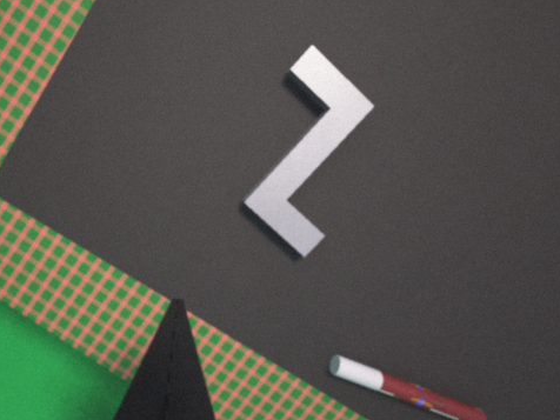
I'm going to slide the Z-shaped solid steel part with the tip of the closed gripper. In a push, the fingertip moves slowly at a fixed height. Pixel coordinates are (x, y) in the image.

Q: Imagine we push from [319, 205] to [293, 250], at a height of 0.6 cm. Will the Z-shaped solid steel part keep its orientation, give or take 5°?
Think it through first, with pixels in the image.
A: In the image, it goes mostly down.
The center of mass is at [305, 154].
The push's line passes right of the center of mass.
Pushing down, right of the center of mass, turns it clockwise.
Answer: No
